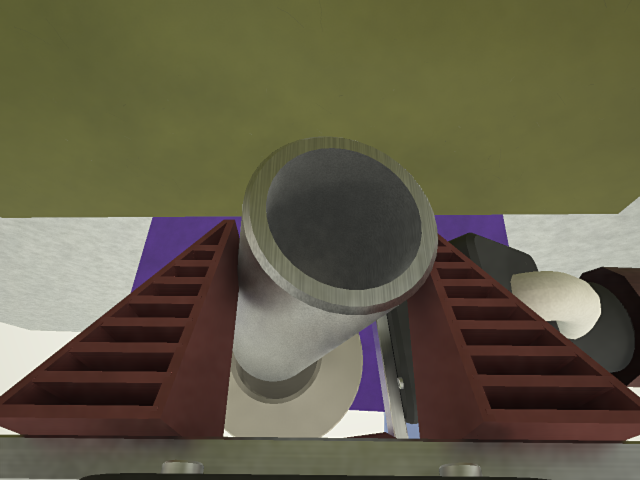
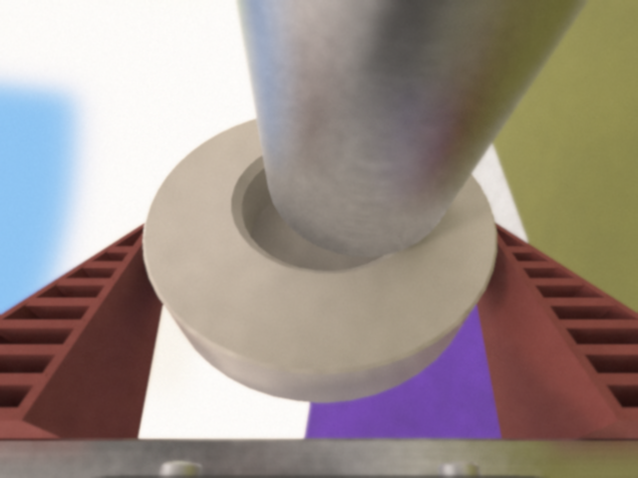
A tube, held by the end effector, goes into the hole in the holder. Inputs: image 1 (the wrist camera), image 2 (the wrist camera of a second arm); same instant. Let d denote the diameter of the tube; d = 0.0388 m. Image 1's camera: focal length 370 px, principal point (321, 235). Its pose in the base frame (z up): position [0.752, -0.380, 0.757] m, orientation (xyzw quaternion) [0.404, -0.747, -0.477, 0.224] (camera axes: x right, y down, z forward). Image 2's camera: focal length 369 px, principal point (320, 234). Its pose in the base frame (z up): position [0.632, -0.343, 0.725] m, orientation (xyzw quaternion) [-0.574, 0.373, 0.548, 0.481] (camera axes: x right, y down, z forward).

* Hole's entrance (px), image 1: (276, 353)
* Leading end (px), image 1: (274, 336)
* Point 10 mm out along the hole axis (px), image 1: (273, 350)
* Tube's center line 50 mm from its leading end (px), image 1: (292, 305)
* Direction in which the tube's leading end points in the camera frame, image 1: [-0.23, 0.44, 0.87]
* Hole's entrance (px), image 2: (326, 194)
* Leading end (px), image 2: (359, 172)
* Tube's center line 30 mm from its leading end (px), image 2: (385, 45)
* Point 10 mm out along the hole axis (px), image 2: (327, 159)
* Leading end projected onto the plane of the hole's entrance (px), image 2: (356, 196)
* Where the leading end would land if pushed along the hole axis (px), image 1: (276, 338)
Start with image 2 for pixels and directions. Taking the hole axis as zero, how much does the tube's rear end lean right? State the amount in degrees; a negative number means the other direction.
3
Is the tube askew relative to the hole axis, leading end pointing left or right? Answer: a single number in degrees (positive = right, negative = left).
-3
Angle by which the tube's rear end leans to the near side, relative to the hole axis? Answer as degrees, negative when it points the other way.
13
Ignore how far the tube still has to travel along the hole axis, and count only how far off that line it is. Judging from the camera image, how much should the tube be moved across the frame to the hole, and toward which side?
6.8 mm toward the left
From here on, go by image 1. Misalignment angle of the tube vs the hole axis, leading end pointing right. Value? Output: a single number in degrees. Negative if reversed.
-13
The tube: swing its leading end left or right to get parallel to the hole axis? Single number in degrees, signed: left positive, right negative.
-13
